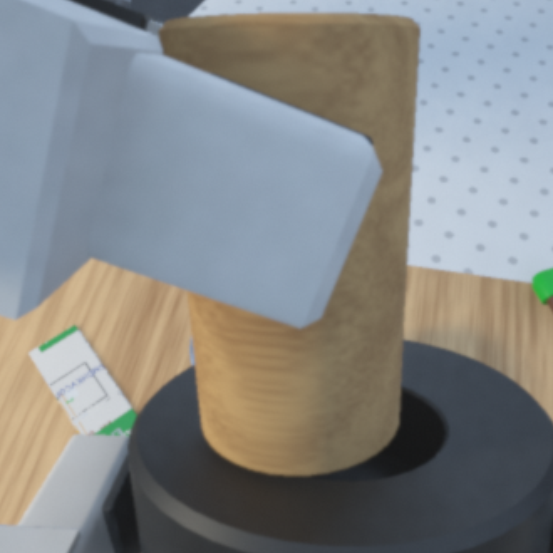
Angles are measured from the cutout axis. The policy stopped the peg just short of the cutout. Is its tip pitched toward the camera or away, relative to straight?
Its tip is pitched away from the camera.
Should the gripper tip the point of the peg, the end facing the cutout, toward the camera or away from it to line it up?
Toward the camera
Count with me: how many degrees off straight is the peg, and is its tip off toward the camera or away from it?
4 degrees, away from the camera.
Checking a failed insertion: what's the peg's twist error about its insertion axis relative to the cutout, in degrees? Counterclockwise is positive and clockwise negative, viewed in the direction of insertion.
-16°
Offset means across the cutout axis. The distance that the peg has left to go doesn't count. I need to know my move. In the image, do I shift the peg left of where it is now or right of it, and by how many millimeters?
Right of it, 7.8 mm
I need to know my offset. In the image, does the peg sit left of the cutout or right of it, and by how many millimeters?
Left of it, 7.8 mm
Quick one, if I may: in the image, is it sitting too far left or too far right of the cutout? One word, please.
left
